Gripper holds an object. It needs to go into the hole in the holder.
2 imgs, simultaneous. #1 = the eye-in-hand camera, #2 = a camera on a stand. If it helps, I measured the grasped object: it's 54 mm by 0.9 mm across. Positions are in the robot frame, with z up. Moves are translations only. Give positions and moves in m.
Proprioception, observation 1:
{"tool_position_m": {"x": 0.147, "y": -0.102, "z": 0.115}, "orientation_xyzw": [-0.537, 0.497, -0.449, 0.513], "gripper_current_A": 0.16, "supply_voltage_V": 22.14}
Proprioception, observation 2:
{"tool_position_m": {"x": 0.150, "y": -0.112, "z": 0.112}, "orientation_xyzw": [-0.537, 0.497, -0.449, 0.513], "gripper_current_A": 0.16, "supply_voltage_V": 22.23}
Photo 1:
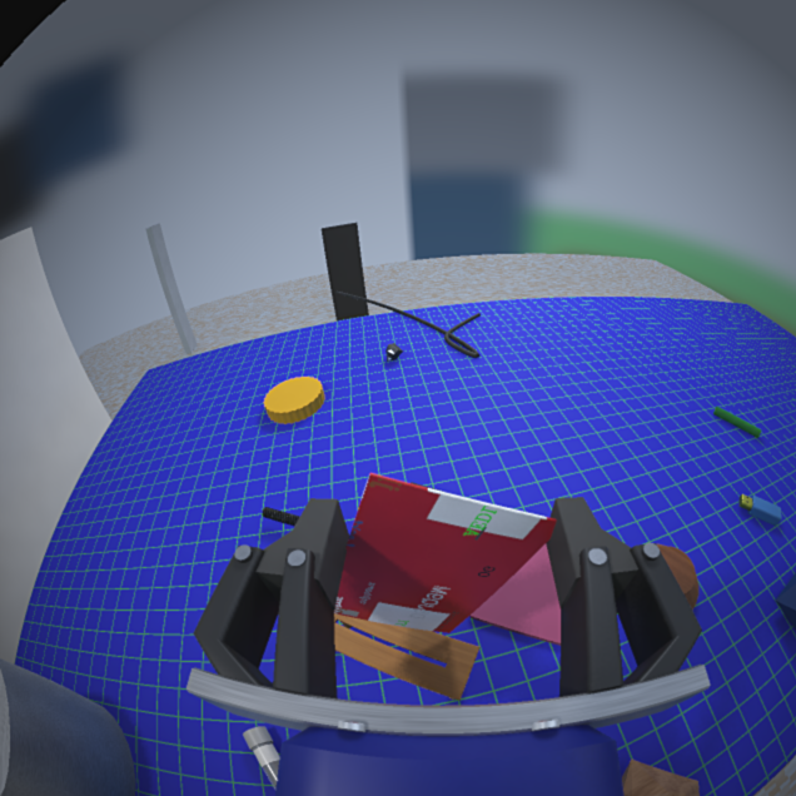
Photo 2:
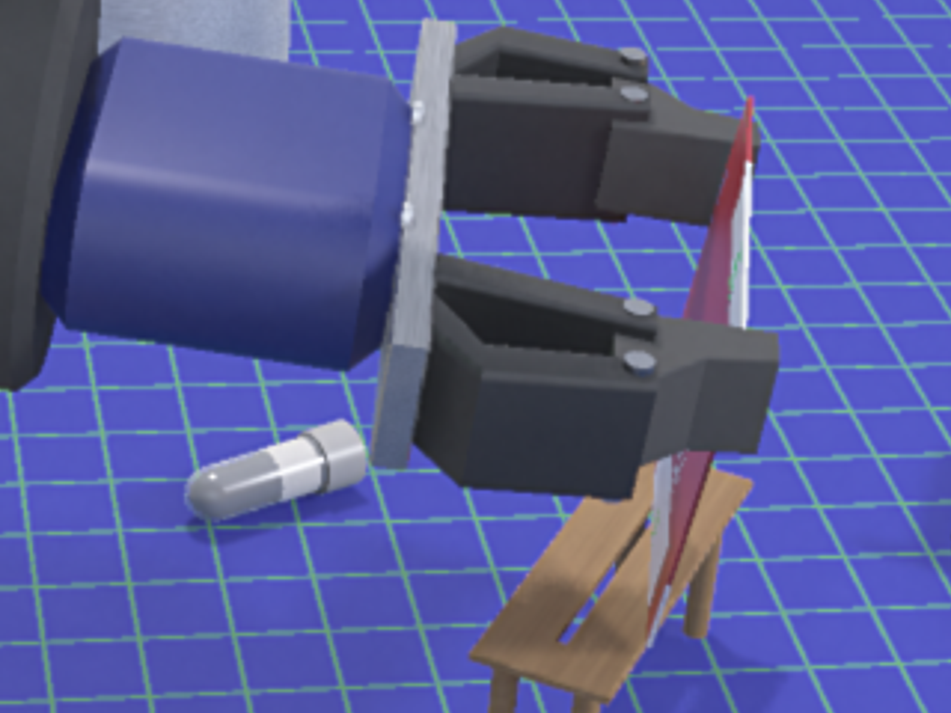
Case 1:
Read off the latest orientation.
[-0.537, 0.497, -0.449, 0.513]
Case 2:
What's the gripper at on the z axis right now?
0.112 m
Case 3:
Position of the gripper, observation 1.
{"x": 0.147, "y": -0.102, "z": 0.115}
